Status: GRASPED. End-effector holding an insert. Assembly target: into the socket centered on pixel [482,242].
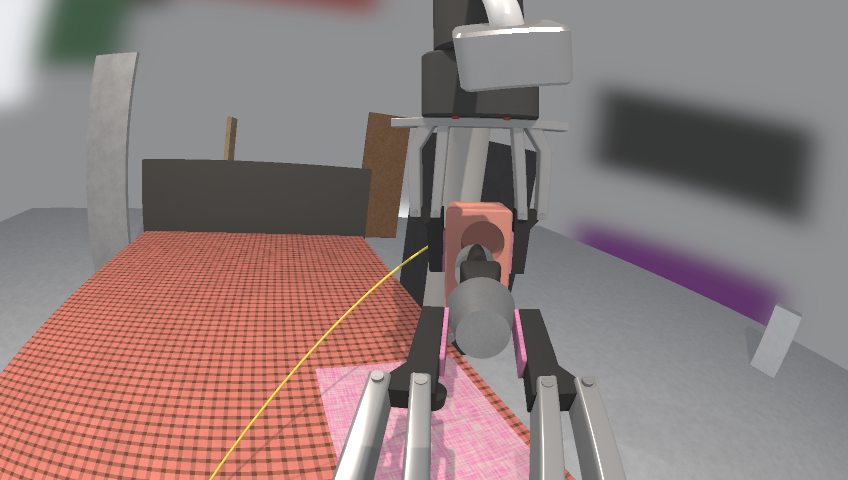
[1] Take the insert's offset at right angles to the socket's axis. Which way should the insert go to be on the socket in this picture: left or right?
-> right
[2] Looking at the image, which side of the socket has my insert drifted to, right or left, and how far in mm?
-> Left, 5.2 mm
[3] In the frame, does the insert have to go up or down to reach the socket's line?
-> It has to go up in the frame.
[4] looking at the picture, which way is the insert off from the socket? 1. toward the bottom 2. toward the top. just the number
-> 1
